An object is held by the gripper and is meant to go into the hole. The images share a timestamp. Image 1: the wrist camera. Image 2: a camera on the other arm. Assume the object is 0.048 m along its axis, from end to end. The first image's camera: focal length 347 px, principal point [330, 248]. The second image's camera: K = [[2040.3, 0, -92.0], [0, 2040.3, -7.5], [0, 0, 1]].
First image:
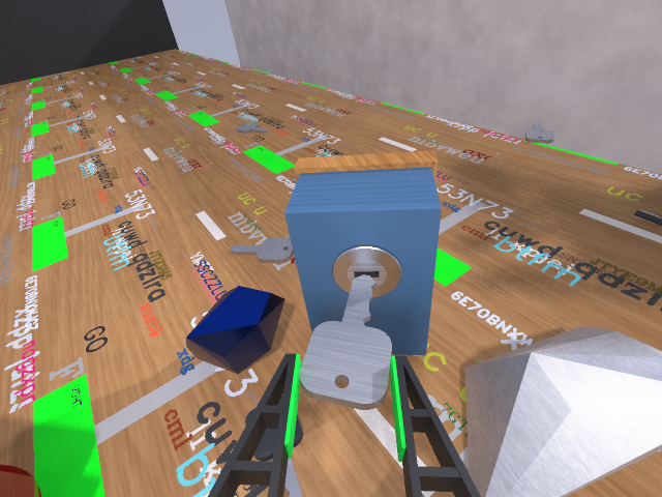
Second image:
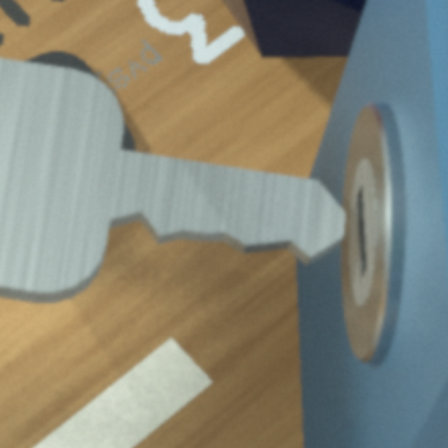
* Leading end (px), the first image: [366, 277]
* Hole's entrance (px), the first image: [366, 274]
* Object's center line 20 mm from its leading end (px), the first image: [356, 320]
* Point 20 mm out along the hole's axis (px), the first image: [364, 316]
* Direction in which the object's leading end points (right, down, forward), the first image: [0.23, -0.63, 0.74]
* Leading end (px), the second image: [342, 229]
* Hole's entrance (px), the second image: [362, 231]
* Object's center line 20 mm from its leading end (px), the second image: [143, 198]
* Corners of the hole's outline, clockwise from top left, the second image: [362, 183], [367, 267], [362, 280], [357, 197]
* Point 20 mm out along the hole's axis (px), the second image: [162, 221]
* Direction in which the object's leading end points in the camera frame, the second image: [0.98, 0.15, -0.12]
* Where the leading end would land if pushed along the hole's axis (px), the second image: [362, 230]
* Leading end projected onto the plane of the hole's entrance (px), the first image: [366, 273]
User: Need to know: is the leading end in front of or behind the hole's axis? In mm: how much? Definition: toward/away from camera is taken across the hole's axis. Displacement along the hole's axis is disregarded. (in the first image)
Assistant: 0.3 mm in front
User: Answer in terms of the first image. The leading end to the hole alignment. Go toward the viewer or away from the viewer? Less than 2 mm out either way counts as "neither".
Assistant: neither
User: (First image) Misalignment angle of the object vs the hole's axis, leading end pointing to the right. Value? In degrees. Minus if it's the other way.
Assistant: 7.0
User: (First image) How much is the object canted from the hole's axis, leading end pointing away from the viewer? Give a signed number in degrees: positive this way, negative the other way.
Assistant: -0.8
